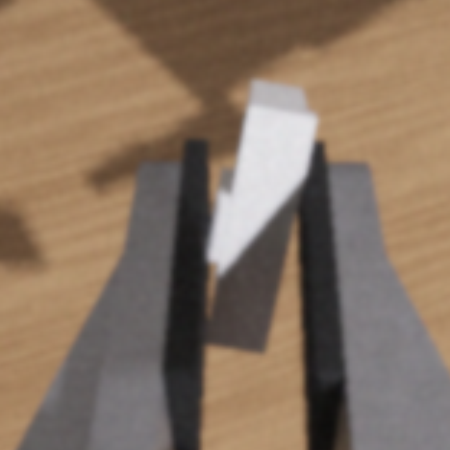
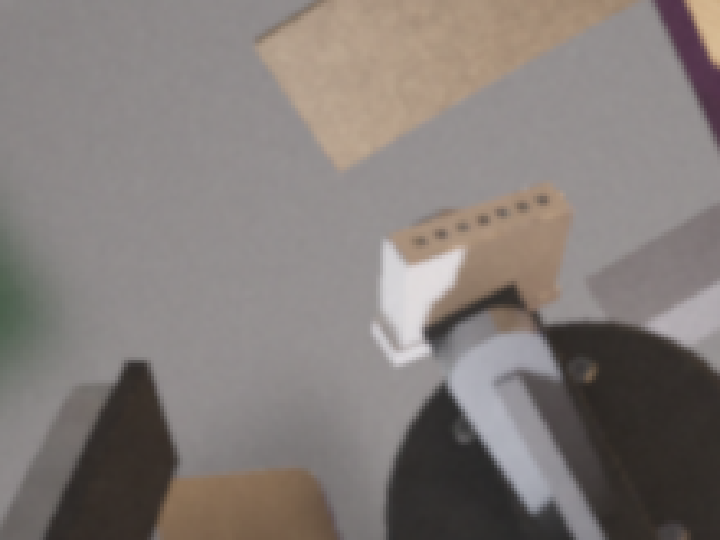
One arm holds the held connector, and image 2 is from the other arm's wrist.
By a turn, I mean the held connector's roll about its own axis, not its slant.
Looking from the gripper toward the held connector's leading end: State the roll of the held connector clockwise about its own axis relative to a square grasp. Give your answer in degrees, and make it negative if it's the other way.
10
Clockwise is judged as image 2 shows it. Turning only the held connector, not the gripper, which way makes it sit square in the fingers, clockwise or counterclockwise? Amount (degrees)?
10° clockwise
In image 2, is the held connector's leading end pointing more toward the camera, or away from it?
toward
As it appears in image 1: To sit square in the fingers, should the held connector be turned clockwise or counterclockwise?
counterclockwise
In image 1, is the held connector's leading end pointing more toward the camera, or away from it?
away
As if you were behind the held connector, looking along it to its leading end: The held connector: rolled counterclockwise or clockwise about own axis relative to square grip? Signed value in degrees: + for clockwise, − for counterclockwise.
10
